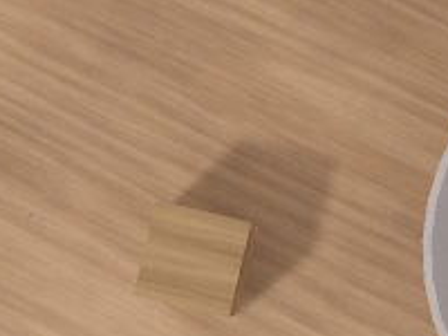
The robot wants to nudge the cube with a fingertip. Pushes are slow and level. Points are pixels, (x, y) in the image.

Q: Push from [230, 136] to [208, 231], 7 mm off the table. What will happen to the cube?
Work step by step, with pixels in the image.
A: In the image, it goes mostly down.
The center of mass is at [197, 259].
The push's line passes through the center of mass.
Pushing down, through the center of mass, slides it with almost no turn.
Answer: It slides along with almost no turn.
